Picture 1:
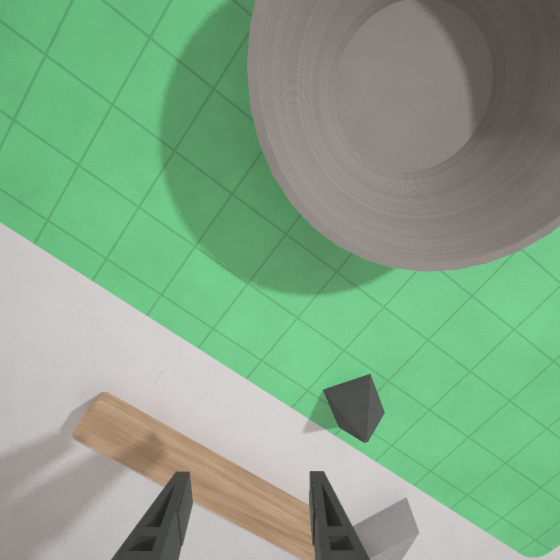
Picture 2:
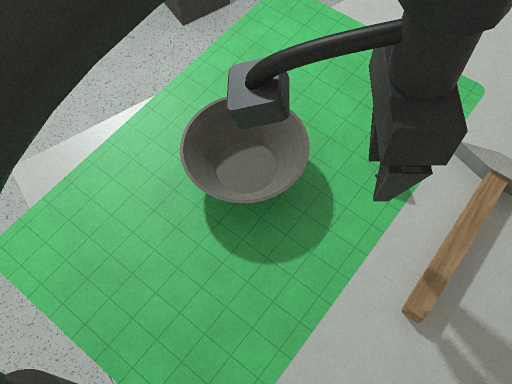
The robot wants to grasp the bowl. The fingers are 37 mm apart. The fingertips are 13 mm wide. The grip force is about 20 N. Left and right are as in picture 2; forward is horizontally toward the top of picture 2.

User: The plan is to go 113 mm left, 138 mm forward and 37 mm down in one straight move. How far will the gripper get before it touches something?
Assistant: All the way
